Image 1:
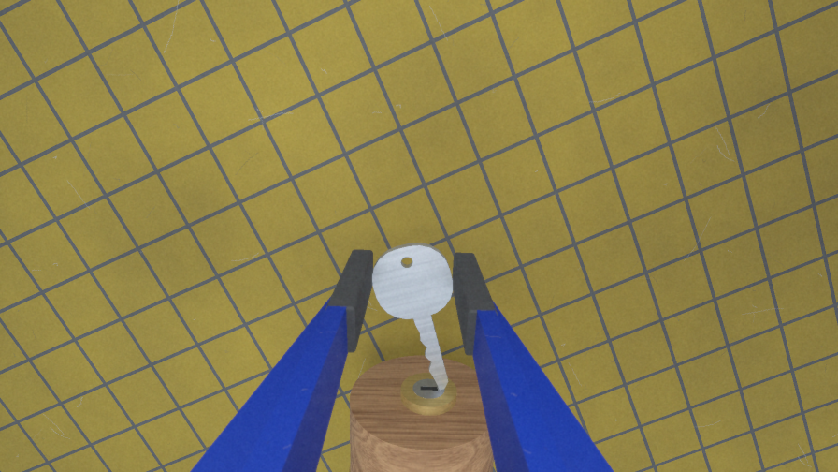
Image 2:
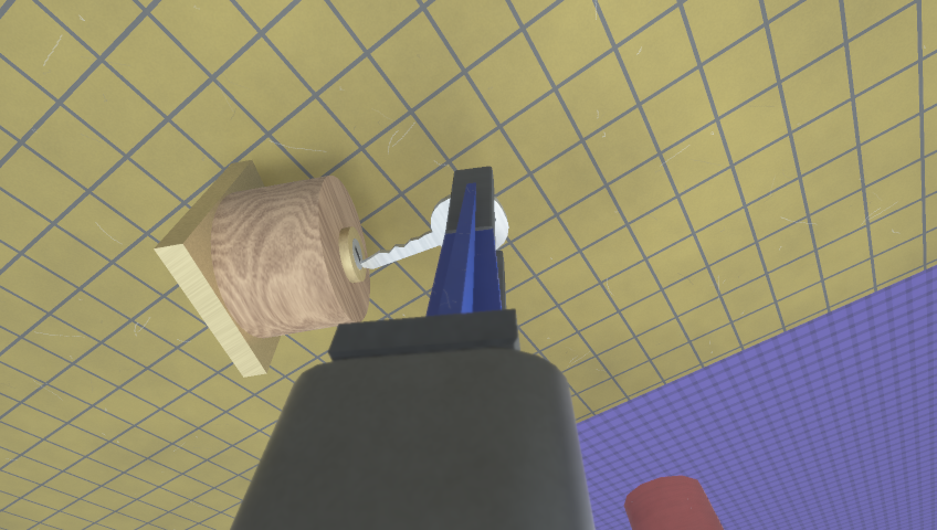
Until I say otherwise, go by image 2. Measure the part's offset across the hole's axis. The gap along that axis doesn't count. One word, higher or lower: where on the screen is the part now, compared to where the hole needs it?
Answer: lower
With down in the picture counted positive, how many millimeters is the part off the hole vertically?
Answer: 4.2 mm
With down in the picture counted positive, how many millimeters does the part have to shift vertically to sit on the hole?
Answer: -4.2 mm
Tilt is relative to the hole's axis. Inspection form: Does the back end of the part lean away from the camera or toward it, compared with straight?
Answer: The back end leans 14° toward the camera.
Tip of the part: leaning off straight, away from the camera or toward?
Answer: Away
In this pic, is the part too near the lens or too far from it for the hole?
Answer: Too far
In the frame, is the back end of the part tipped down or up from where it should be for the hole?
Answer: up
